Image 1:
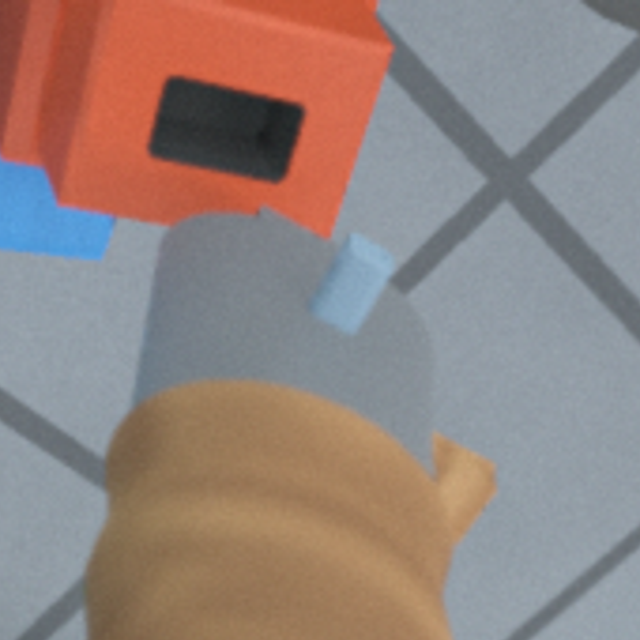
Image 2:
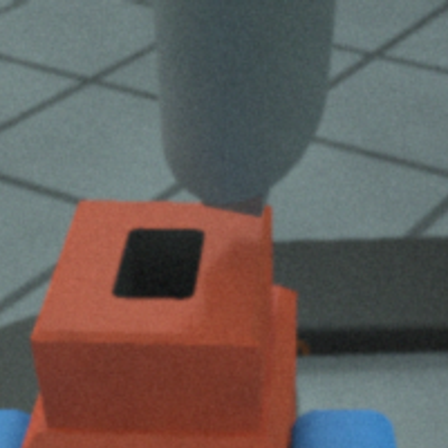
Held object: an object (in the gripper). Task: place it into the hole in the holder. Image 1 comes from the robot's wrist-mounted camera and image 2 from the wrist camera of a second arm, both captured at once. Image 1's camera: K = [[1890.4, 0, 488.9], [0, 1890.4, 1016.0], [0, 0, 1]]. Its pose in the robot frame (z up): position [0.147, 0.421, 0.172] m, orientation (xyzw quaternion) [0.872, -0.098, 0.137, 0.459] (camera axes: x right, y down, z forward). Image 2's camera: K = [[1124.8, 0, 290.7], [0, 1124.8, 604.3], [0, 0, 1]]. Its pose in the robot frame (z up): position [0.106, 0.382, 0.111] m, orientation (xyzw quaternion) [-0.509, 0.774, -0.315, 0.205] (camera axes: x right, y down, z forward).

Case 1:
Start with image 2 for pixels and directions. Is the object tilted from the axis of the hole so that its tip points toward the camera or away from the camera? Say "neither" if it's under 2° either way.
away
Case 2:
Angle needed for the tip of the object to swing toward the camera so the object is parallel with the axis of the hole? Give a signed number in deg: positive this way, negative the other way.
18
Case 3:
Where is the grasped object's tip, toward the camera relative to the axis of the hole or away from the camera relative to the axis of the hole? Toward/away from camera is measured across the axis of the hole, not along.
away
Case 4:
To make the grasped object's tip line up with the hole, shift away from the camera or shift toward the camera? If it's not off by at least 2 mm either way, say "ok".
toward
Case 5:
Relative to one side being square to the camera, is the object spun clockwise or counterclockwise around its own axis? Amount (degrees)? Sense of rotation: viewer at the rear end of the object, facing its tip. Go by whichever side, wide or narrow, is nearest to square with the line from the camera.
12° clockwise
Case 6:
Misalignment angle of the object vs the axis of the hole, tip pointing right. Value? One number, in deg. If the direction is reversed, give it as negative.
-1
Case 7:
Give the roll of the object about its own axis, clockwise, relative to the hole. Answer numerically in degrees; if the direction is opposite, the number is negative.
9
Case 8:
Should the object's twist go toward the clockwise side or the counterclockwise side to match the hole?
counterclockwise
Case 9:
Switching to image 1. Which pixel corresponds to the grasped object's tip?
(303, 260)
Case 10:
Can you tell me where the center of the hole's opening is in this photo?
(227, 131)
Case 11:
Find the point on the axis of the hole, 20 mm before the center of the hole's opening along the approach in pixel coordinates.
(335, 356)
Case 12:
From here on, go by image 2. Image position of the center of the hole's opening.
(160, 262)
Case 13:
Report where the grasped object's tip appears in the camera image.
(244, 170)
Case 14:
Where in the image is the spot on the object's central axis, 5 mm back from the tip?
(246, 97)
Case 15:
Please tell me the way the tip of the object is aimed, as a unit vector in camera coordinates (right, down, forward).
[-0.05, 0.43, 0.90]
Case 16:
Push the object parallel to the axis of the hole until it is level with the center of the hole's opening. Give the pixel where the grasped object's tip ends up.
(246, 222)
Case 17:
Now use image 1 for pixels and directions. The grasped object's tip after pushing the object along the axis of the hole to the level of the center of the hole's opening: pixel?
(288, 228)
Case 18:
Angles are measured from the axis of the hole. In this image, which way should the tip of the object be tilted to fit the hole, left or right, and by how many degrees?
Left, 16 degrees
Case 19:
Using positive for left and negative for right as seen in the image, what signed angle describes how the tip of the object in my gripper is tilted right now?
-16°
